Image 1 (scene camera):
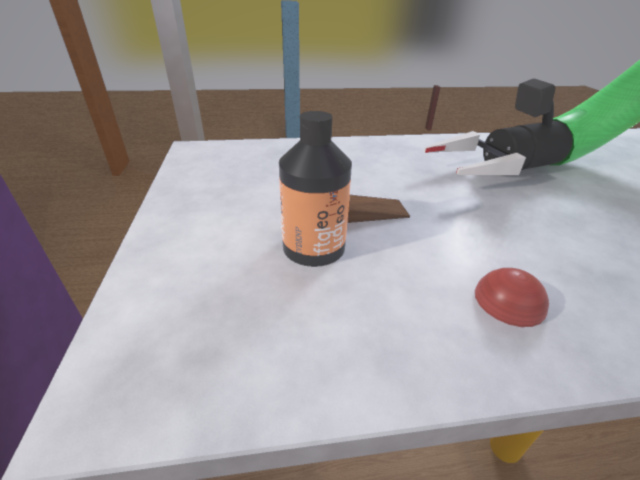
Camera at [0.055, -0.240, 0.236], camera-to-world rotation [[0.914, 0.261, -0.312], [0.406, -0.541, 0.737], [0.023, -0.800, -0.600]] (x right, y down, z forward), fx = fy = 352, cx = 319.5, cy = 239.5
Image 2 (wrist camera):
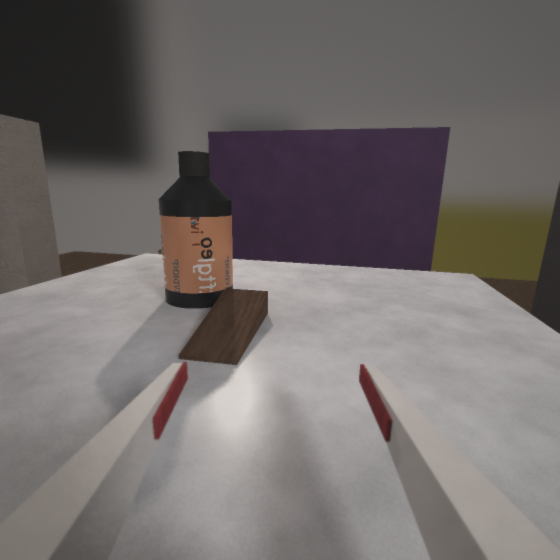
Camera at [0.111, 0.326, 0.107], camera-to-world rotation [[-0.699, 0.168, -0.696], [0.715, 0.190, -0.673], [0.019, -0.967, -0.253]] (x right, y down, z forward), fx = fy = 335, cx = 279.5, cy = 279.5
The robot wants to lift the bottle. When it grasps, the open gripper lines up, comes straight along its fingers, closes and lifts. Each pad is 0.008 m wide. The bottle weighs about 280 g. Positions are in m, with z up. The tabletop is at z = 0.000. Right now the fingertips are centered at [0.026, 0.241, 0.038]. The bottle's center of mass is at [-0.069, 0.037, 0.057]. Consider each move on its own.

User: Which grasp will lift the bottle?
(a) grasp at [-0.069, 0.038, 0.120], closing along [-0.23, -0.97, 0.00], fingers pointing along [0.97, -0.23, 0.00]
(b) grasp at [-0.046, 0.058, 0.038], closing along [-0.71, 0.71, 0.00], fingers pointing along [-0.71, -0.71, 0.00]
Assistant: (a)

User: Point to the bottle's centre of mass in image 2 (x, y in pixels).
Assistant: [197, 242]
